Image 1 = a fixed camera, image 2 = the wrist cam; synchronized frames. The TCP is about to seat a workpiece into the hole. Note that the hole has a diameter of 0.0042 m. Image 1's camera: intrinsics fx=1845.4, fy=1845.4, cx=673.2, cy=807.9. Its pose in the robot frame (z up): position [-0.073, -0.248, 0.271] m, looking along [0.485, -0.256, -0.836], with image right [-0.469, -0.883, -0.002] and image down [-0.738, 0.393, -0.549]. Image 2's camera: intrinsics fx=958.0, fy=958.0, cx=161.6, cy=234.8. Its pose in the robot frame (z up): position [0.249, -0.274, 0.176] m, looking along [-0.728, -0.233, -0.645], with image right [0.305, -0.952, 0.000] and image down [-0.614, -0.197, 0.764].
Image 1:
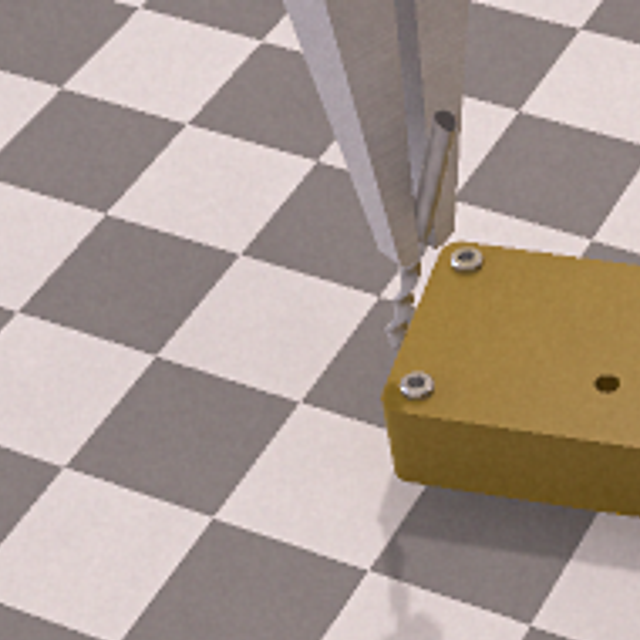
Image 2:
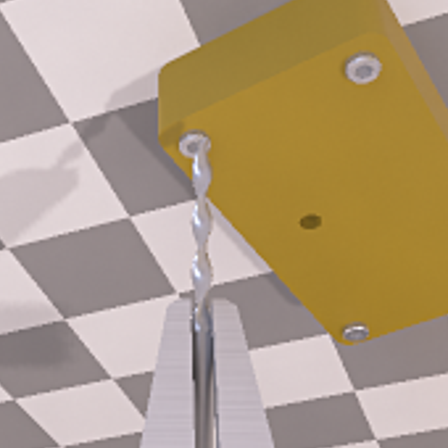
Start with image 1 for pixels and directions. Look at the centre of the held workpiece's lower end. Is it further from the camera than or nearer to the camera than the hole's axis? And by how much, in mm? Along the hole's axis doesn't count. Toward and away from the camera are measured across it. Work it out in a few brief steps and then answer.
Image 1: leading end at (393, 340), hole at (607, 384)
Image 2: leading end at (202, 141), hole at (310, 222)
Let g be the gap along the axis, d the offset away from image 1's camera, and s the offset to the right in image 1
s ≈ -33.5 mm
In image 1 it looks 8.0 mm out along the axis: 0.72 g + 0.69 d + 0.05 s = 8.0
In image 2 it looks -15.2 mm out along the axis: 0.76 g - 0.42 d + 0.5 s = -15.2
Solving: g = 6.2 mm, d = 7.5 mm
So: Further, 7.5 mm
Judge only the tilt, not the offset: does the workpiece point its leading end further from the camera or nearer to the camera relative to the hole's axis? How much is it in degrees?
Further, 18°
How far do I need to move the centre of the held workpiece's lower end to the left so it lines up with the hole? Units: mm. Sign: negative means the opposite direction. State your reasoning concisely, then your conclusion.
Leading end at (393, 340), hole at (607, 384)
Gap along the axis ≈ 6.1 mm
Pushed straight in, it lands at (398, 368)
Its miss has a component of 206.2 px to the left
Scale that way ≈ 6.16 px/mm
Offset = 206.2 / 6.16 = 33.5 mm
So: -33.5
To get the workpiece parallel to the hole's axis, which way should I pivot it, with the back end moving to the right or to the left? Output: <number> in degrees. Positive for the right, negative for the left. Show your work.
Leading end at (393, 340)
50 mm back along its center line: (437, 151)
If it were straight, that would be at (347, 64)
The difference has a component of 82.7 px to the right
At about 7.35 px/mm, that's 82.7 / 7.35 = 11.3 mm
Its back end leans asin(11.3 / 50) = 13° that way, so its leading end points to the left
So: -13
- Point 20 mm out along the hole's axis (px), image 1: (603, 287)
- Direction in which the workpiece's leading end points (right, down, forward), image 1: [-0.26, 0.28, 0.93]
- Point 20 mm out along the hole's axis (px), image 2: (322, 309)
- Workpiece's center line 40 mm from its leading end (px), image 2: (201, 388)
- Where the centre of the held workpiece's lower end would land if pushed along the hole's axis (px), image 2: (201, 115)
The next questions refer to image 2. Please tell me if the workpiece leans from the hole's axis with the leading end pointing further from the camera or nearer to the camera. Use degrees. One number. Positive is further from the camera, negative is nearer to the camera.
-22
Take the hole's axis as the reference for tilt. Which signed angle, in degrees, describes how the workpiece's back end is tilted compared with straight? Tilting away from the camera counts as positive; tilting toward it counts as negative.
+22°
